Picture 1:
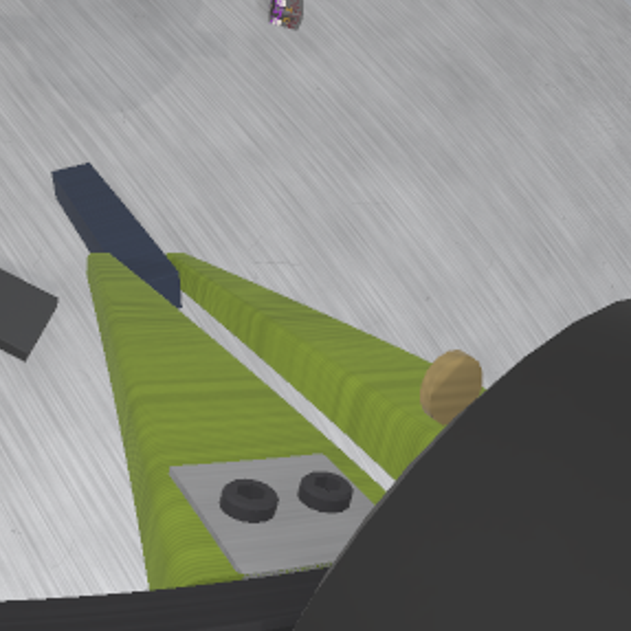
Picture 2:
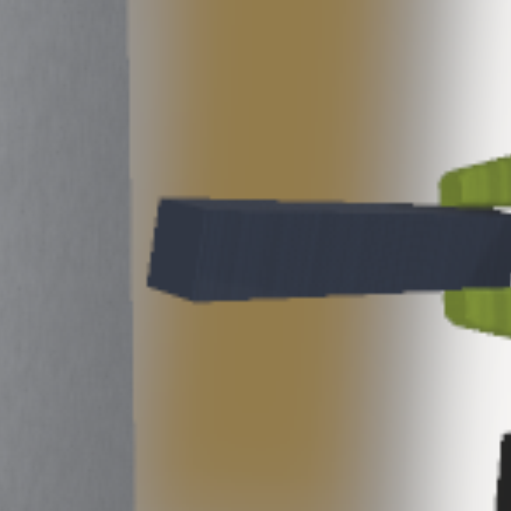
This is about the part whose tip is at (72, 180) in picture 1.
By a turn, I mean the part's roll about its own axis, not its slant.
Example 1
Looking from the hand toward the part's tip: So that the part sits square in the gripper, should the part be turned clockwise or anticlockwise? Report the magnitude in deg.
Clockwise, 15 deg
